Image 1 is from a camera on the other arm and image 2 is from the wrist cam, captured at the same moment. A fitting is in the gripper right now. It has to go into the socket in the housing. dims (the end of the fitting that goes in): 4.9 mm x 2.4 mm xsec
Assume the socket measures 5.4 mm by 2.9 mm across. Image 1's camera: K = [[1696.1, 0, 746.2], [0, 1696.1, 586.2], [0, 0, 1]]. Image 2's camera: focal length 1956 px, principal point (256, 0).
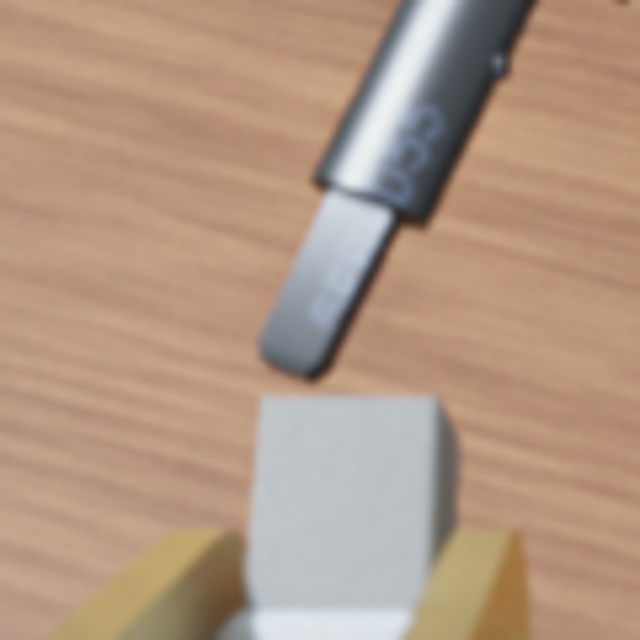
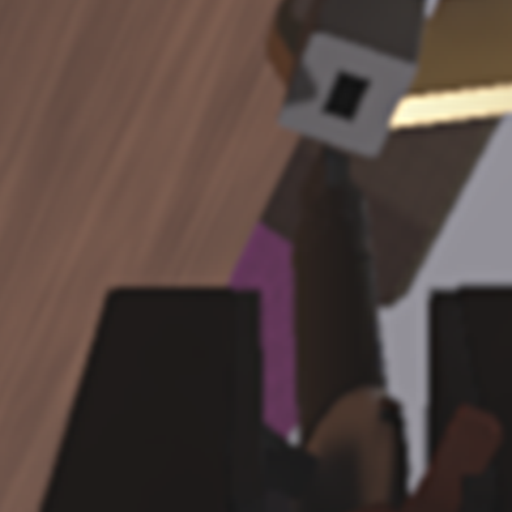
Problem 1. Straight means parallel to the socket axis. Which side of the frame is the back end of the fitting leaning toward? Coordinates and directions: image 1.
Right
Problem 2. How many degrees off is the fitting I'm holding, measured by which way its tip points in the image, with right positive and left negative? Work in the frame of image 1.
-21°
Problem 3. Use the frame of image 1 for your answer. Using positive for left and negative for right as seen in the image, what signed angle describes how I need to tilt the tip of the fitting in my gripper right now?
-21°
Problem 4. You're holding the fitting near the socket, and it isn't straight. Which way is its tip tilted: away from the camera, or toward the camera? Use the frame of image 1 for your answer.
away
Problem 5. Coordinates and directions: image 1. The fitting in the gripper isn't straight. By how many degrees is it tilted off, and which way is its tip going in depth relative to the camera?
10°, tip away from the camera
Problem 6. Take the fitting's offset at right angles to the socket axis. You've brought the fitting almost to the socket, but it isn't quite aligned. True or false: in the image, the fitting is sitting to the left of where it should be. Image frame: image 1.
True
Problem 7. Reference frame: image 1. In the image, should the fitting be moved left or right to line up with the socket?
Right
